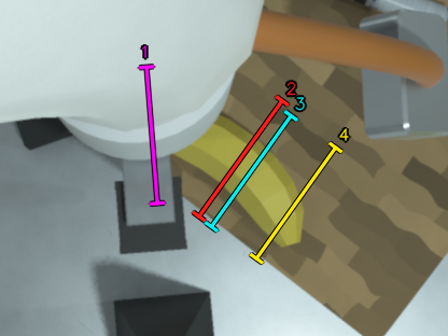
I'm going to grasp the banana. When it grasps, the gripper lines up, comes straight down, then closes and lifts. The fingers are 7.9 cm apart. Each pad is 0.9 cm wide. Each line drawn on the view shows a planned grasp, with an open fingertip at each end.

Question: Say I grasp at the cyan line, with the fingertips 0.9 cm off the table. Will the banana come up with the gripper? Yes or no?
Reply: Yes
